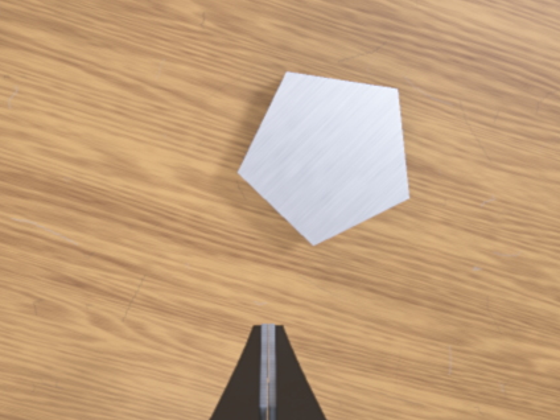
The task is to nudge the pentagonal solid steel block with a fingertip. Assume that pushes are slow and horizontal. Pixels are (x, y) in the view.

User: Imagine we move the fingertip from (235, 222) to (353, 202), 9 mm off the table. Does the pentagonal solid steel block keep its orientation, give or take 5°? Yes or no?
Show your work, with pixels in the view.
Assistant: In the view, it goes mostly right.
The center of mass is at (326, 155).
The push's line passes below the center of mass.
Pushing right, below the center of mass, turns it counterclockwise.
Answer: No
